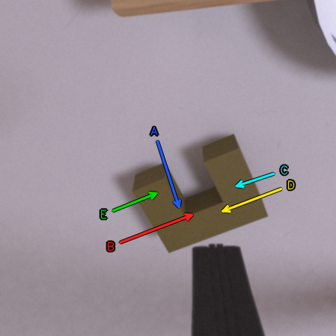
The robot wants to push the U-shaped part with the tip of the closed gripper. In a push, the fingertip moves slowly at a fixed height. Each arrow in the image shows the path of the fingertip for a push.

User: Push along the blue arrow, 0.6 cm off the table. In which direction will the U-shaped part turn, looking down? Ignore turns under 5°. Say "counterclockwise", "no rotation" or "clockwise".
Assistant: counterclockwise
